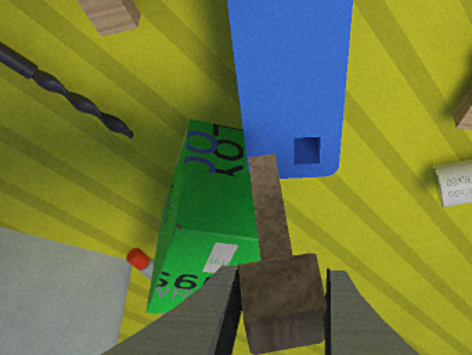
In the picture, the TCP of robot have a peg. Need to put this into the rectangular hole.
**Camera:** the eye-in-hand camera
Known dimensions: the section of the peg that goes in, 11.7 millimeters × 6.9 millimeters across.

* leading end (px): (262, 169)
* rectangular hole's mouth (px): (307, 151)
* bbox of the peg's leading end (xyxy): [247, 153, 276, 185]
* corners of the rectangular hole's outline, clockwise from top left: (293, 137), (320, 136), (319, 163), (294, 164)
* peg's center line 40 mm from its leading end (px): (285, 319)
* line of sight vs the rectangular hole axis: 50 degrees
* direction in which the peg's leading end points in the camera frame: [-0.17, -0.71, 0.68]
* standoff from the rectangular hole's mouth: 0.019 m
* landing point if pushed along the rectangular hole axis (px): (262, 118)
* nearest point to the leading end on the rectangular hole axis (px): (311, 201)
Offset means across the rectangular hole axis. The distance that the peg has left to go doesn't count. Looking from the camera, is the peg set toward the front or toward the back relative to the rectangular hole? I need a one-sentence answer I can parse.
It is set toward the front.
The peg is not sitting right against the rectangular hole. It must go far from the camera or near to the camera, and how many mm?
Far from the camera, by 16 mm.
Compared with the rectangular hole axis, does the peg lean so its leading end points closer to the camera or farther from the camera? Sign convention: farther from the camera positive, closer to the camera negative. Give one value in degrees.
0
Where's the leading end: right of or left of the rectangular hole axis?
left
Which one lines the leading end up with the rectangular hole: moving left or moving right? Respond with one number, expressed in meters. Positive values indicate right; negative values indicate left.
0.013
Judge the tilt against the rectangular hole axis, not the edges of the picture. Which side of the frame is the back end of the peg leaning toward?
Right
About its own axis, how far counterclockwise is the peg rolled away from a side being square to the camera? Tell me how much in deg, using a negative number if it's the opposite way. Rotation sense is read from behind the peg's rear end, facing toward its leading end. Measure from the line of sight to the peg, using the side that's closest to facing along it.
-2
